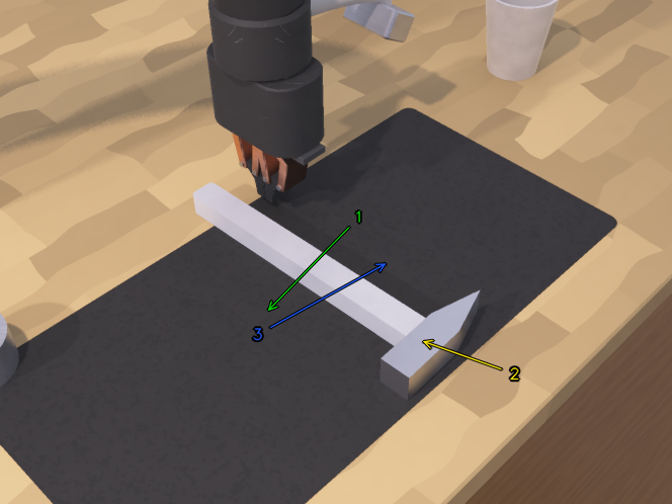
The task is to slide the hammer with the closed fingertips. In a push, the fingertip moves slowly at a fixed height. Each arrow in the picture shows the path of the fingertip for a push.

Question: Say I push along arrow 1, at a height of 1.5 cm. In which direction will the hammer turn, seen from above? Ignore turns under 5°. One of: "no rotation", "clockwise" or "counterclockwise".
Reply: counterclockwise
